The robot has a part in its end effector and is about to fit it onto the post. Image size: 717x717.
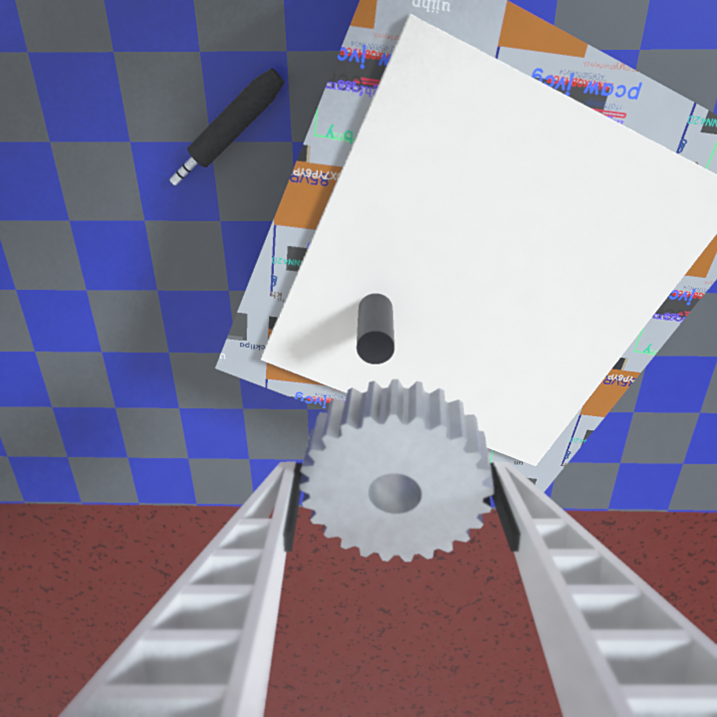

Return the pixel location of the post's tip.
(375, 348)
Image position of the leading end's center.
(397, 454)
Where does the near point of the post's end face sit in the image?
(375, 330)
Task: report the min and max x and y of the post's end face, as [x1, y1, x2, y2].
[356, 330, 394, 364]
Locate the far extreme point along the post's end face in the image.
(376, 364)
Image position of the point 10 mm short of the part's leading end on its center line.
(395, 484)
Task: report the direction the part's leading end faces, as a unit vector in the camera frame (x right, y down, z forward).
[0.08, -0.51, 0.86]
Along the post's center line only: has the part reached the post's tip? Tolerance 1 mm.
no
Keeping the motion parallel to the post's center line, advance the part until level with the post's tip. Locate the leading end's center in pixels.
(393, 368)
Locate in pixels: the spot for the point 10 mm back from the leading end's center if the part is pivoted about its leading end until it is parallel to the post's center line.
(398, 485)
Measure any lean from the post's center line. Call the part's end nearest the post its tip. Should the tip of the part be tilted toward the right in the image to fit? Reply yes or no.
no
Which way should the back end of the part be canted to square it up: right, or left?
It should be canted right.
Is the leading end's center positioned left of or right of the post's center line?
right
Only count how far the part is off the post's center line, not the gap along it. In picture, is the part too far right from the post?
Yes
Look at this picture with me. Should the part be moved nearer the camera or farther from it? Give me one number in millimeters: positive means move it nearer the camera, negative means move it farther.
+6.6 mm
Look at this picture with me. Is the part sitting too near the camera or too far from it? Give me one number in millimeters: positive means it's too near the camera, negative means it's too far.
-6.6 mm
